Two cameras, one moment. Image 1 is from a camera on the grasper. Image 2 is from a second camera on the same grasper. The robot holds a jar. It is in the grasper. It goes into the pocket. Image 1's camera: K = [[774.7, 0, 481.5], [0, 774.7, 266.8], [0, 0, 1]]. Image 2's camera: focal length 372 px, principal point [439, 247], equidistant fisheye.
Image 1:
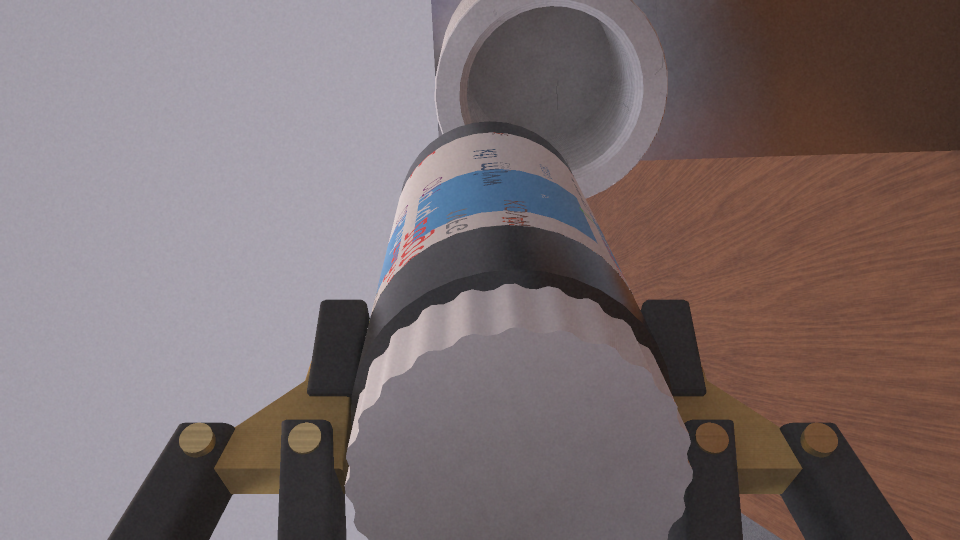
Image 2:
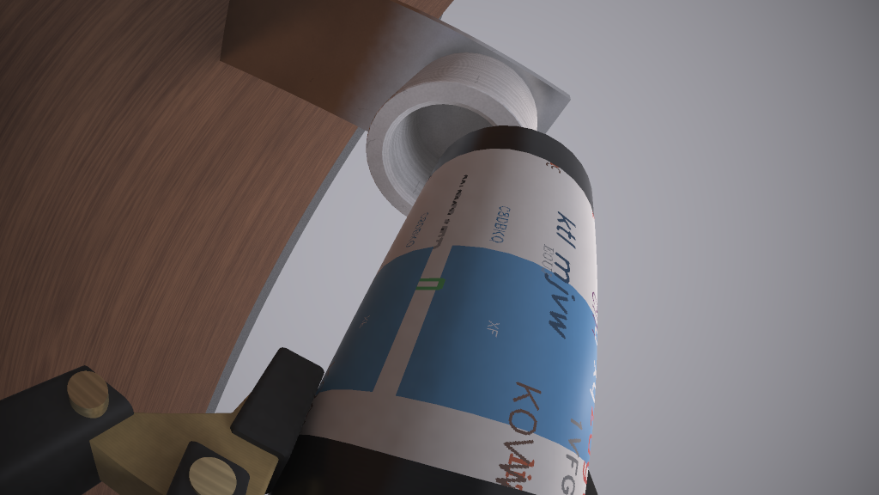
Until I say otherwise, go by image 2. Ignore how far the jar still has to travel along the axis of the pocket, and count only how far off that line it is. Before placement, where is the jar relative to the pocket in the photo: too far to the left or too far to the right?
It's too far to the right.
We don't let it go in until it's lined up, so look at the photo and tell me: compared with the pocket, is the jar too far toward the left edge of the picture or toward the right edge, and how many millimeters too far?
Toward the right edge, 22.3 mm
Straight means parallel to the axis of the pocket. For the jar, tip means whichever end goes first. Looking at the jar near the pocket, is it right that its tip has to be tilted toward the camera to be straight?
No
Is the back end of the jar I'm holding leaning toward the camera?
No.
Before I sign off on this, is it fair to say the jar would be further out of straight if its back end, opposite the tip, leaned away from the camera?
Yes
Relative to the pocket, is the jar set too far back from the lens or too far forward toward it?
Too far forward toward the lens, 15.9 mm.
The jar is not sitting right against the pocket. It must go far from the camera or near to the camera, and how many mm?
Far from the camera, by 15.9 mm.
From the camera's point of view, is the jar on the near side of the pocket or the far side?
The near side.
